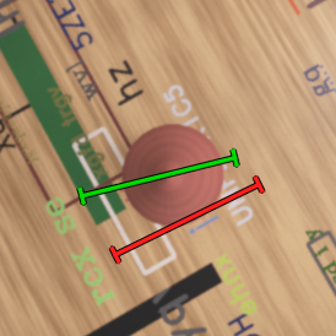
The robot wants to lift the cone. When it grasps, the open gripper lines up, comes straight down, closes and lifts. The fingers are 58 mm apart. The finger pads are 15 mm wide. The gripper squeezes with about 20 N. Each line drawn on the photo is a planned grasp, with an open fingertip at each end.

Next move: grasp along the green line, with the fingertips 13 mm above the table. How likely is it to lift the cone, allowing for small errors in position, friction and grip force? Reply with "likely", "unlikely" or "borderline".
unlikely
